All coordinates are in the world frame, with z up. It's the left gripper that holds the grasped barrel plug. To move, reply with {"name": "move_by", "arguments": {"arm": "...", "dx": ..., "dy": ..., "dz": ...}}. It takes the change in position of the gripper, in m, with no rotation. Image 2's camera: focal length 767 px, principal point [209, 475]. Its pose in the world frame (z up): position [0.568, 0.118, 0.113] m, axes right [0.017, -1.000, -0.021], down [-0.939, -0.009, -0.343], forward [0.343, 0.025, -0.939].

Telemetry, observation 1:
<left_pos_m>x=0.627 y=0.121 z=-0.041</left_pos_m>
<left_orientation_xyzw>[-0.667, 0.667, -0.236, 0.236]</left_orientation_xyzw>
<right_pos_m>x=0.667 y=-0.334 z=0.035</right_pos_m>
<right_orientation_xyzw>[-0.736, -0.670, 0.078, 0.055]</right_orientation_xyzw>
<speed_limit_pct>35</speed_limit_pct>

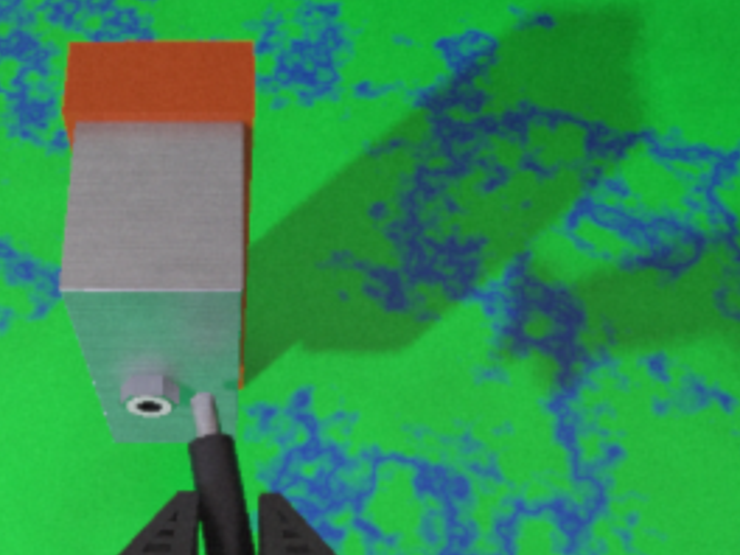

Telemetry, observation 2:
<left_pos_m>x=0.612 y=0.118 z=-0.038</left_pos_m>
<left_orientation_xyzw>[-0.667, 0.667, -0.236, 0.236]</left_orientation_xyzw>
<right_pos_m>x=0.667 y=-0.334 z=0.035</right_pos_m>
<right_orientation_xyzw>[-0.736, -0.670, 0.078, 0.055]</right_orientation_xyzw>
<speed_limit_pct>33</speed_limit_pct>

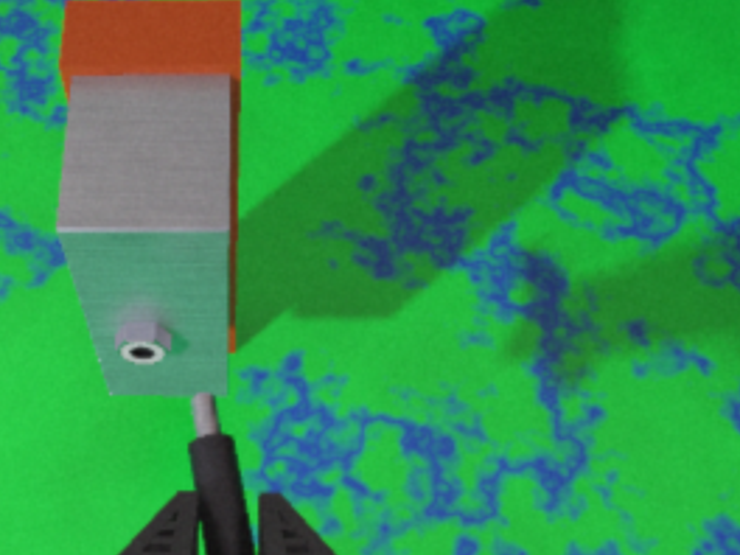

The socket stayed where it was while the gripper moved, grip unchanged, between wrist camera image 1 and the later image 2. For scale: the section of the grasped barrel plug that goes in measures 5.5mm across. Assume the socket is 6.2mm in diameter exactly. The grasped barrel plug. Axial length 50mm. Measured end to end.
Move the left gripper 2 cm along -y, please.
{"name": "move_by", "arguments": {"arm": "left", "dx": 0.000, "dy": -0.020, "dz": 0.000}}
